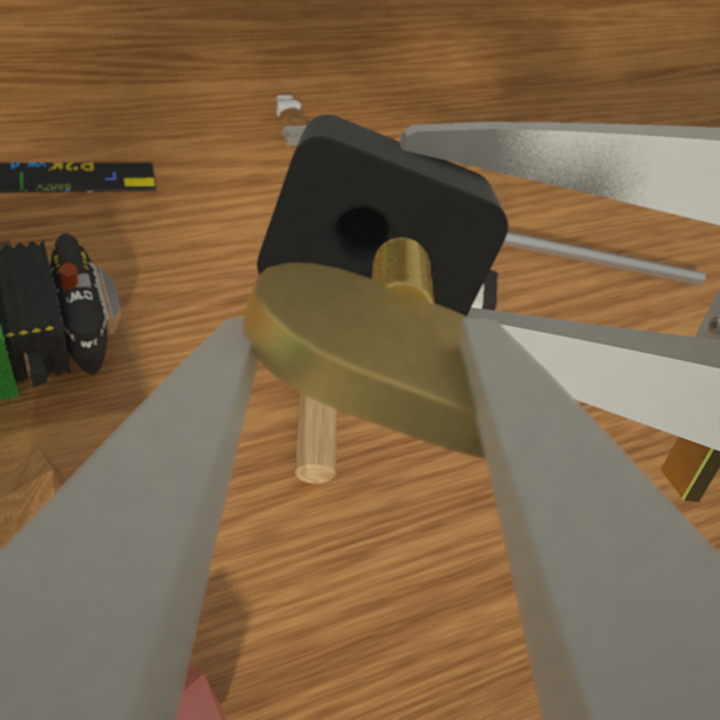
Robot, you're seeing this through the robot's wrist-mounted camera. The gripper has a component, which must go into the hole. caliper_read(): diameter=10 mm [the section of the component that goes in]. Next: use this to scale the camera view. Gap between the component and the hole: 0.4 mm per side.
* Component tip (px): (401, 263)
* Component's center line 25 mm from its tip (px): (401, 319)
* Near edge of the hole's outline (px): (361, 208)
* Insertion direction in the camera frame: [0.02, -0.46, 0.89]
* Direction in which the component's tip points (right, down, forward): [0.05, -0.44, 0.90]
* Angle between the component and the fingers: 3°
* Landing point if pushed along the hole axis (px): (399, 244)
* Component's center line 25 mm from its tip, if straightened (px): (406, 322)
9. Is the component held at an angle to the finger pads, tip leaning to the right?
Yes
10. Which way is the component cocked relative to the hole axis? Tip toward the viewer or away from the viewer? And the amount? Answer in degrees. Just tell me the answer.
1° away
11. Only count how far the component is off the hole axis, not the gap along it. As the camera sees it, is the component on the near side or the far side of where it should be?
the far side
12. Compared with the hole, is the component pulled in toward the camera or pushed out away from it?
Pushed out
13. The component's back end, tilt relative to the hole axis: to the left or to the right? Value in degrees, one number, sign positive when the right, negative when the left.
-1
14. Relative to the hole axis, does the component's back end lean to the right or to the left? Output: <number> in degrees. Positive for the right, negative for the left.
-1
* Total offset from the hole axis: 7 mm
